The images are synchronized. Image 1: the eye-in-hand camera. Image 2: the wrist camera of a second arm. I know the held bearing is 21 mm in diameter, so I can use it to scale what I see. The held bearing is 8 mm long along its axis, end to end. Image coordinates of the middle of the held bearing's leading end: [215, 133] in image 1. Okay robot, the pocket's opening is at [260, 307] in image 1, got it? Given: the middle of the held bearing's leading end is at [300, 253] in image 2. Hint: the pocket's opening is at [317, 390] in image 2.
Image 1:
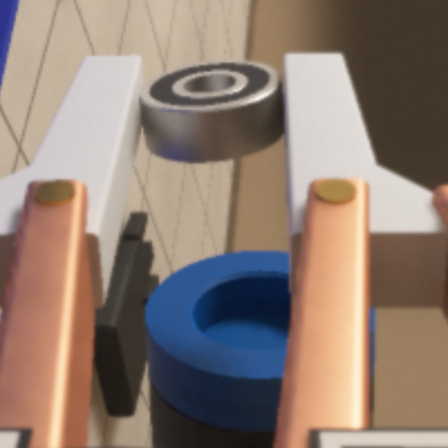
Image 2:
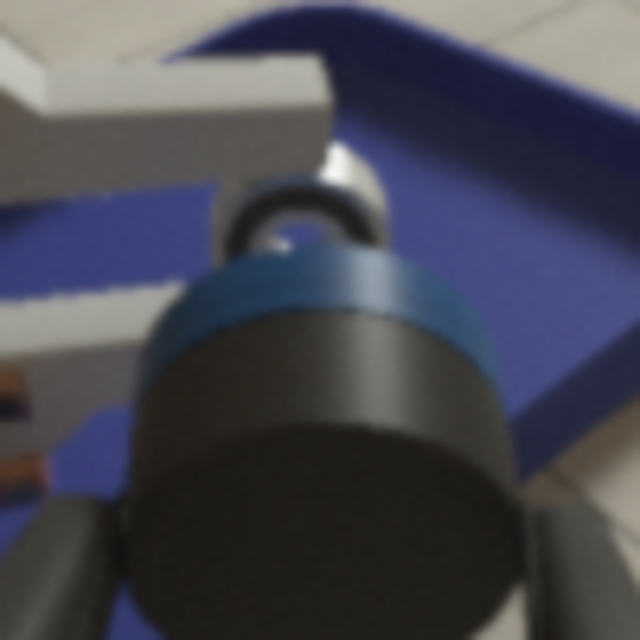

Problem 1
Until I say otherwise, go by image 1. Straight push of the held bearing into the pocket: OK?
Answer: No. Tilt the held bearing's tail end 5 deg right, pivoting on its leading end. Shift the held bearing 6.3 mm right and 1.2 mm away from the camera. Then push it straight in.
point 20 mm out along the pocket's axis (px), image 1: [258, 192]
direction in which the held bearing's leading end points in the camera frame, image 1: [0.10, 0.95, 0.28]
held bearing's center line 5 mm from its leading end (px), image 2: [299, 230]
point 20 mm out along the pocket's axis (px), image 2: [313, 265]
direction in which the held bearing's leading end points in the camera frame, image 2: [0.05, 0.67, -0.74]
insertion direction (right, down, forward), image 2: [0.05, 0.73, -0.68]
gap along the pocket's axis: 30.4 mm
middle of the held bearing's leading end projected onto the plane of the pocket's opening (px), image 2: [305, 436]
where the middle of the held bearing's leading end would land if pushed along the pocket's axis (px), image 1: [220, 312]
